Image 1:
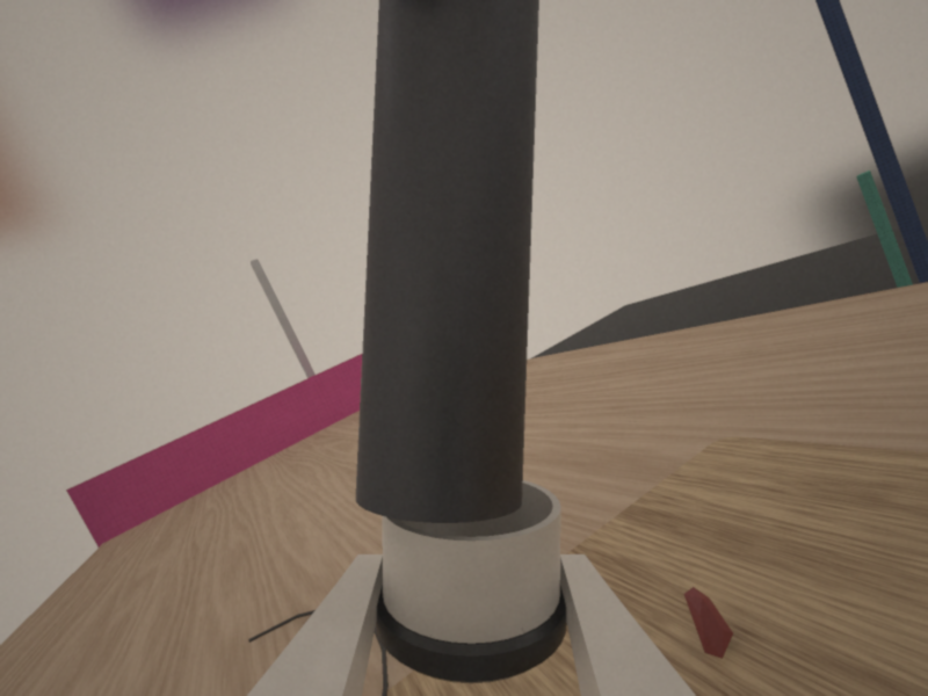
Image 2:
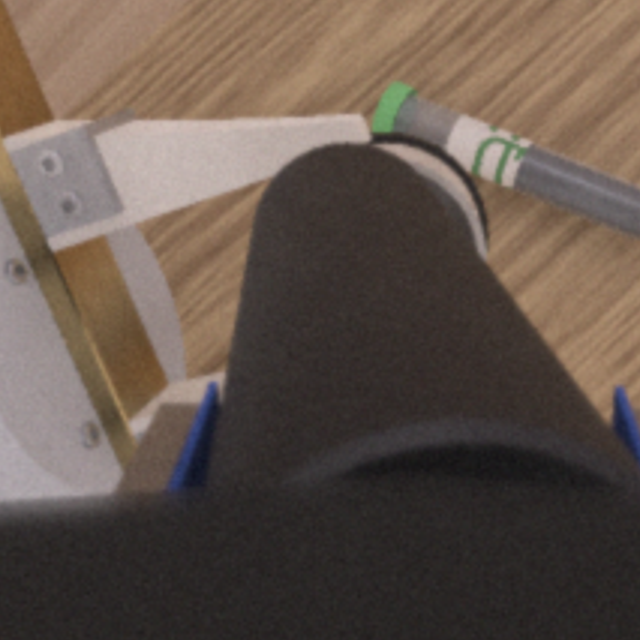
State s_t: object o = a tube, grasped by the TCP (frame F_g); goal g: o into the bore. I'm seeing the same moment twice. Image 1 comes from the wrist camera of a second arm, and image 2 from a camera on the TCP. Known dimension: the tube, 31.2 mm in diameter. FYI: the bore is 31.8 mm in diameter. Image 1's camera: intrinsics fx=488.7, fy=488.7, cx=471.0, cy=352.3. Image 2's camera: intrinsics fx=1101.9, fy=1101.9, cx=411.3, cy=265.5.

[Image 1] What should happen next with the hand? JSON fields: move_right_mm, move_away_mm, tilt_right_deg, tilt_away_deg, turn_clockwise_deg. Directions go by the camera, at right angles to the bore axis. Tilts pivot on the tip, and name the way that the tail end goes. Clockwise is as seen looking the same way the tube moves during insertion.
{"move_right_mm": 6.1, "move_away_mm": 3.6, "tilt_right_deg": -2, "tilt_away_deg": -6, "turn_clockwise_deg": 0}
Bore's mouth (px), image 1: (471, 501)
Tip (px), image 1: (439, 497)
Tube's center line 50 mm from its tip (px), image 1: (450, 236)
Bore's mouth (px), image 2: (382, 260)
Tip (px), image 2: (348, 236)
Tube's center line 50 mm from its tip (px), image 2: (368, 321)
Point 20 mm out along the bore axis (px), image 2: (378, 290)
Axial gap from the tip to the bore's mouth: 2.2 mm
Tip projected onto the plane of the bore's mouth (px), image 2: (348, 234)
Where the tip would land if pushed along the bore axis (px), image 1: (439, 508)
